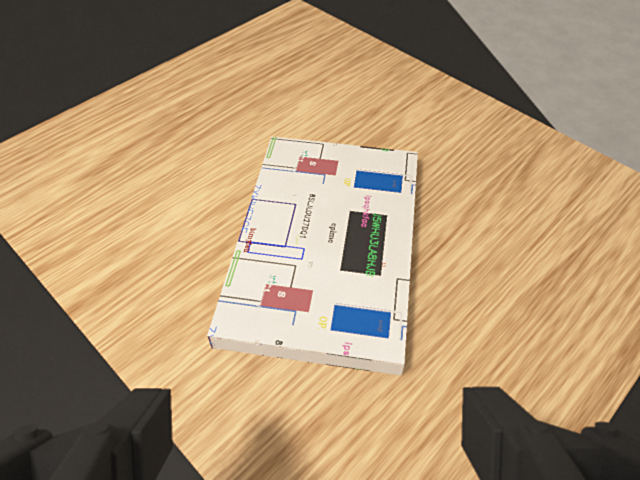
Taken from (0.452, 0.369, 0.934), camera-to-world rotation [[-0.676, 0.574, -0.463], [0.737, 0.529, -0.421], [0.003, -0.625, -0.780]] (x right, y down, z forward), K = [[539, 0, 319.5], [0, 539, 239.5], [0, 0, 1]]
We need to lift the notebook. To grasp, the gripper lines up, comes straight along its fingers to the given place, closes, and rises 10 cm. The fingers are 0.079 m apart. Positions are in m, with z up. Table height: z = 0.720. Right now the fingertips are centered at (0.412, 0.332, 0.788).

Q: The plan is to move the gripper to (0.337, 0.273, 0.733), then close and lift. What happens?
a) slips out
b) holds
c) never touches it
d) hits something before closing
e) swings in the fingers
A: d
